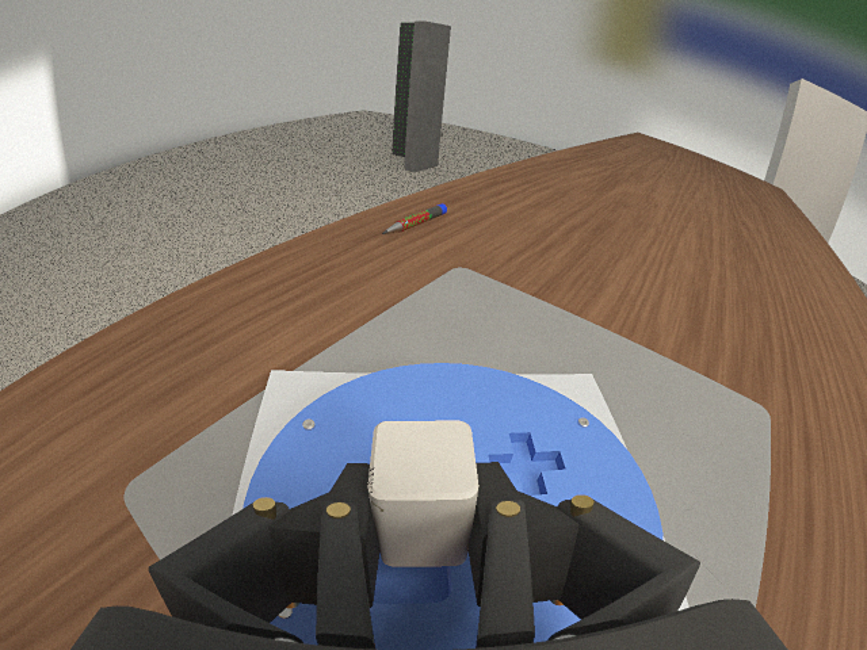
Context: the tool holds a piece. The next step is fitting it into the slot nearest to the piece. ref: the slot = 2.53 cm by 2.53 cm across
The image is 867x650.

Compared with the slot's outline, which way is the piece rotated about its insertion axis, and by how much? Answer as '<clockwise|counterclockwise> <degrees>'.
clockwise 3
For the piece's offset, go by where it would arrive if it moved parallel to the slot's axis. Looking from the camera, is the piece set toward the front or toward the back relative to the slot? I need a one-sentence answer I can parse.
It is set toward the back.
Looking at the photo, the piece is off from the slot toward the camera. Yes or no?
No
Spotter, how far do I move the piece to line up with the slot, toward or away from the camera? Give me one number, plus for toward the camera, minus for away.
+4.2 mm
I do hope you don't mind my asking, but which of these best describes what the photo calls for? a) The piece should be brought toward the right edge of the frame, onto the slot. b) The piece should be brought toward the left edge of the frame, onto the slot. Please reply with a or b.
b
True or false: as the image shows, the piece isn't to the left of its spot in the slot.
True
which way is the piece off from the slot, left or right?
right
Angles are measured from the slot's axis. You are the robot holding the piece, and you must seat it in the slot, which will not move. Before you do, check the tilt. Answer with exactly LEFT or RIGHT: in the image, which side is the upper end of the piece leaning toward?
LEFT
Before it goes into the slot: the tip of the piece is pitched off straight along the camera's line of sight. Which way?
Toward the lens
